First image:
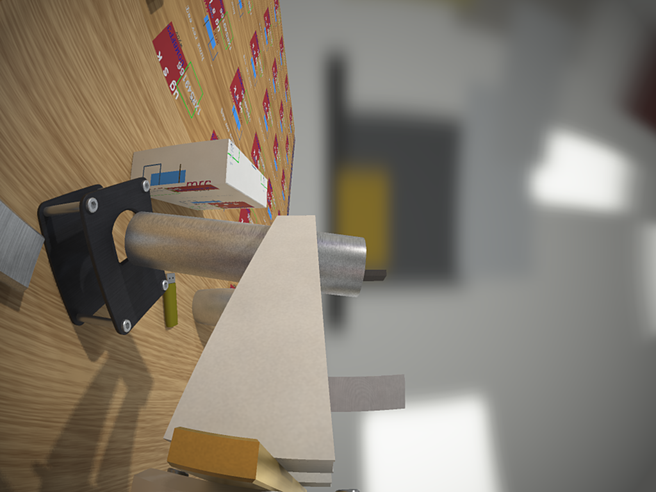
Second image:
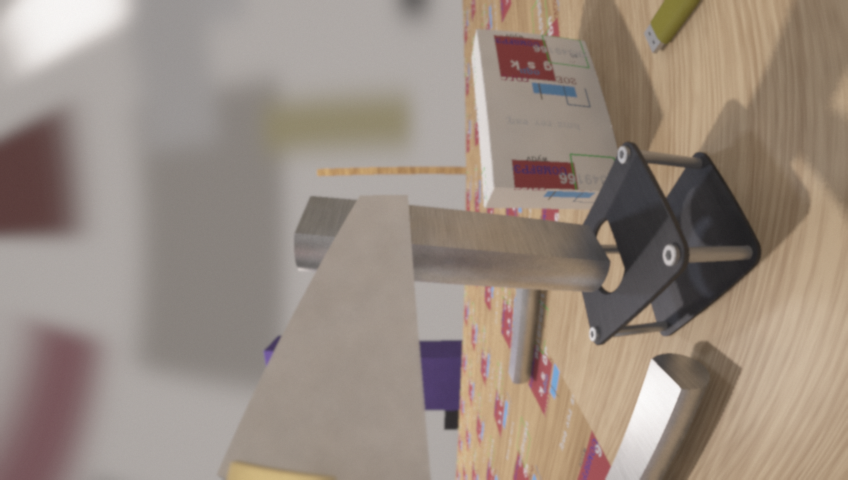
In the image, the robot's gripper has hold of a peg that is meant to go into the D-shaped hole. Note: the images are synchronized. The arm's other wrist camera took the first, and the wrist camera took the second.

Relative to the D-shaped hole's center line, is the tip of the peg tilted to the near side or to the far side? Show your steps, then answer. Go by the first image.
Tip at [140, 238]
50 mm back along its center line: [225, 250]
If it were straight, that would be at [223, 237]
The difference has a component of 2.2 px to the far side
At about 0.75 px/mm, that's 2.2 / 0.75 = 2.9 mm
Its rear end leans asin(2.9 / 50) = 3° that way, so its tip points to the near side
=> Near side
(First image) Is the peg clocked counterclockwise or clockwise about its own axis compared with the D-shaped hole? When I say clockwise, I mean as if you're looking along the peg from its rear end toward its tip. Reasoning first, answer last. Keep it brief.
Across its tip, its midline runs from [135, 220] to [145, 255]
Matched to the D-shaped hole, that would run from [138, 218] to [142, 258]
So it's rolled about 16° counterclockwise
=> Counterclockwise
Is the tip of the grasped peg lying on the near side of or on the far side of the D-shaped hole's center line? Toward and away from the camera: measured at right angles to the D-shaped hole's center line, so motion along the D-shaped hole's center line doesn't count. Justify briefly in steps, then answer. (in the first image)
The first image: tip at [140, 238], D-shaped hole at [131, 238]
The second image: tip at [591, 257], D-shaped hole at [605, 255]
Let g be the gap along the axis, d the offset away from the first image's camera, and s the offset downward in the first image
s ≈ 0.2 mm
In the first image it looks 5.0 mm out along the axis: 0.77 g + 0.64 d = 5.0
In the second image it looks 0.6 mm across the axis (down is positive): -0.97 d - 0.24 s = 0.6
Solving: g = 7.0 mm, d = -0.7 mm
=> Near side
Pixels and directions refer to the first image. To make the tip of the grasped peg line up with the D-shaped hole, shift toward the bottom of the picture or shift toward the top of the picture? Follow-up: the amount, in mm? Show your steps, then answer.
Tip at [140, 238], D-shaped hole at [131, 238]
Gap along the axis ≈ 7.0 mm
Pushed straight in, it lands at [130, 238]
Its miss has a component of 0.4 px toward the bottom of the picture
Scale that way ≈ 1.87 px/mm
Offset = 0.4 / 1.87 = 0.2 mm
=> Up, 0.2 mm
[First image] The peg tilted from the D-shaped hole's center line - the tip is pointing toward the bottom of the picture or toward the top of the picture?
Up
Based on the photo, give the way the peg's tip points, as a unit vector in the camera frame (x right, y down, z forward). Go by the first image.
[-0.99, -0.12, -0.06]
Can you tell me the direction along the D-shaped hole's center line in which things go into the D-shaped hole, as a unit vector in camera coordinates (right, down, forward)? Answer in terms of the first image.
[-1.00, 0.00, 0.00]
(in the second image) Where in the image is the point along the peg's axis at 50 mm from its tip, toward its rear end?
[477, 247]
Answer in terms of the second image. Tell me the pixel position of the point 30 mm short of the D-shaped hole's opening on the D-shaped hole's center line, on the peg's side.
[540, 257]
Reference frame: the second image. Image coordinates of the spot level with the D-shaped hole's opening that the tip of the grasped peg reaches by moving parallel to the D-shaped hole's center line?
[605, 257]
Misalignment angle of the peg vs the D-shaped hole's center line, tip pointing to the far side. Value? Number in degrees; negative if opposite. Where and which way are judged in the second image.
6
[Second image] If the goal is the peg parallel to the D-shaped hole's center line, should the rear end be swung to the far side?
Yes
